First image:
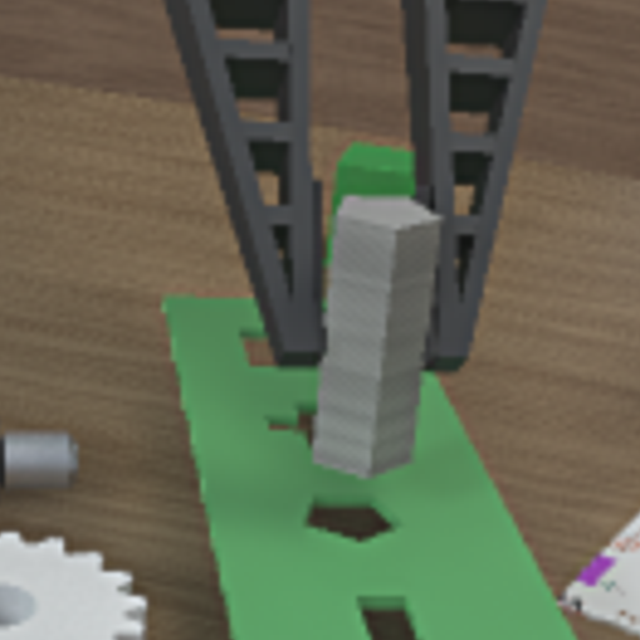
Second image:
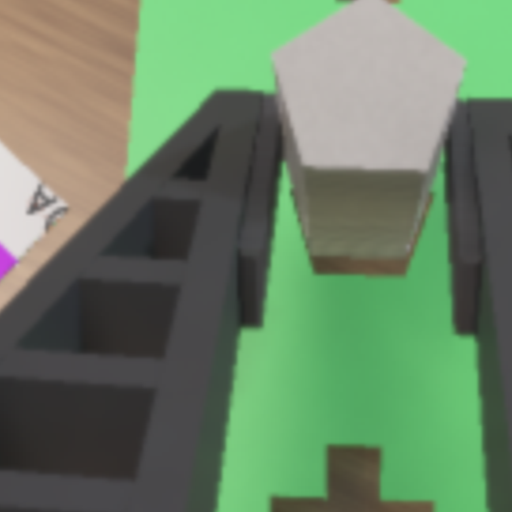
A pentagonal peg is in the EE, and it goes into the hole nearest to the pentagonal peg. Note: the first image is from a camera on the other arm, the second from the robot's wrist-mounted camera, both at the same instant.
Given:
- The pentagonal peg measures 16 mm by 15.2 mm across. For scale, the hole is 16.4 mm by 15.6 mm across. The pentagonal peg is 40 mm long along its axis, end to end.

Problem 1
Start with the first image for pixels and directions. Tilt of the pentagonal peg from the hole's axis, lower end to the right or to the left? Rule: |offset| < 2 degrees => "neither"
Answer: neither

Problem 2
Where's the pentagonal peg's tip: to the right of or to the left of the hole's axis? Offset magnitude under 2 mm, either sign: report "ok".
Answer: ok

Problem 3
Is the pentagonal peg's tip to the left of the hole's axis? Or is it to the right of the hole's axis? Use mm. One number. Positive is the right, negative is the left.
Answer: 0.1

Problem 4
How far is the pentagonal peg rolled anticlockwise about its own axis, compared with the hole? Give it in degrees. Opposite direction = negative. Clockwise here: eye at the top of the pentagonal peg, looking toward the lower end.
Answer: 0

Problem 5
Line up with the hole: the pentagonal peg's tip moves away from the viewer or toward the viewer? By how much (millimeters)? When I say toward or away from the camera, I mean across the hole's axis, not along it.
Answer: 0.1 mm toward

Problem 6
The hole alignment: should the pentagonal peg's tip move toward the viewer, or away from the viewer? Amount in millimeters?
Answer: 0.1 mm toward

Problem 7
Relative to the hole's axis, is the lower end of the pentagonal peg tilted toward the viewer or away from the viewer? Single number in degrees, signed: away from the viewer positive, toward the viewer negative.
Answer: 0

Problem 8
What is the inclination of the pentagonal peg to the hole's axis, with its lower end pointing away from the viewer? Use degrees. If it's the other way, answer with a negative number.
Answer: 0
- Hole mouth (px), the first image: (351, 516)
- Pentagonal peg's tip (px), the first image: (359, 455)
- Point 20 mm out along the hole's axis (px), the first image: (364, 402)
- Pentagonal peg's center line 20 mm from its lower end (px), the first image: (372, 337)
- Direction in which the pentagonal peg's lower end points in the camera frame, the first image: [-0.12, 0.90, 0.42]
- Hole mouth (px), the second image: (361, 214)
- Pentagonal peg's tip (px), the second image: (360, 194)
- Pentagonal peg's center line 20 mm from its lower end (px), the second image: (363, 147)
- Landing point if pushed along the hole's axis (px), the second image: (360, 215)
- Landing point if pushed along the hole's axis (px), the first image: (352, 516)
